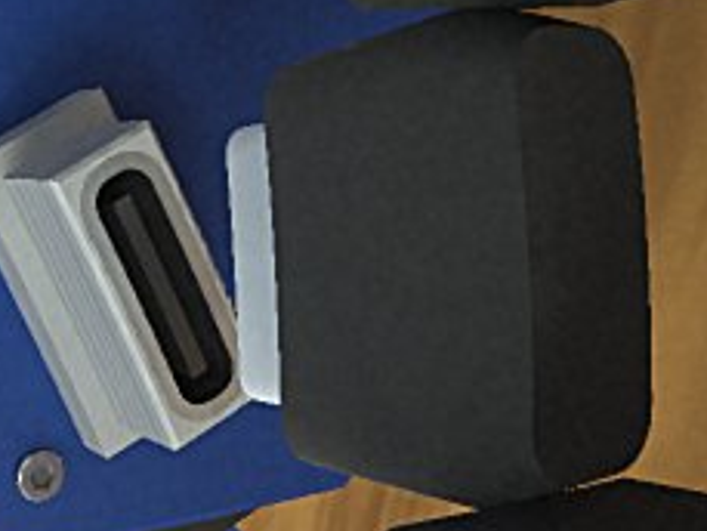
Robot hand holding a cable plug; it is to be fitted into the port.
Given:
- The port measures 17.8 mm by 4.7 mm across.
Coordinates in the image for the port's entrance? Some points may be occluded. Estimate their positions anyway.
(167, 288)

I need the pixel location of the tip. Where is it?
(262, 263)

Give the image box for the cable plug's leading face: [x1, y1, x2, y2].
[225, 126, 296, 399]

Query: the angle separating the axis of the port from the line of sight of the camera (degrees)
27 deg

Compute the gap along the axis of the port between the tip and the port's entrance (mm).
7.4 mm

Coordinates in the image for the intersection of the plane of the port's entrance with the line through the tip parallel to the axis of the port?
(210, 255)

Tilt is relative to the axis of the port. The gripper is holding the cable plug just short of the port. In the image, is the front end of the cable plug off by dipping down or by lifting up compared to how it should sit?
down

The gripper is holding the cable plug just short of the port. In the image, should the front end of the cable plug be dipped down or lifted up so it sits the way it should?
up

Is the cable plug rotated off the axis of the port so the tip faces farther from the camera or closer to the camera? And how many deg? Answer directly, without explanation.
Farther, 4 deg

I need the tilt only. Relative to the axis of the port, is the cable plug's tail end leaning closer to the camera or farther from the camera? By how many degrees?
Closer, 4 deg

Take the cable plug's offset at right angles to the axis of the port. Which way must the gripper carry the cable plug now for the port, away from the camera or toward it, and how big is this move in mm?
Toward the camera, 2.9 mm.

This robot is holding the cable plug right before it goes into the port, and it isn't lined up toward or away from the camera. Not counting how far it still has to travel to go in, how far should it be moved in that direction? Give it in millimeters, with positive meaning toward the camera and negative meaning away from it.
+2.9 mm

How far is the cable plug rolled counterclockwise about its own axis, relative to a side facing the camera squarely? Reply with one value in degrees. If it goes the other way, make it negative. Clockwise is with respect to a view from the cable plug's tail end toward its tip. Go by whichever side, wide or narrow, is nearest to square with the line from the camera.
4

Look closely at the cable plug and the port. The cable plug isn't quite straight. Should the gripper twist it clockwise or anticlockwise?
anticlockwise

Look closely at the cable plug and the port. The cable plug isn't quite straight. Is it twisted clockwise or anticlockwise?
clockwise

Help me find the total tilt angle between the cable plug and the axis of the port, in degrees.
6 deg
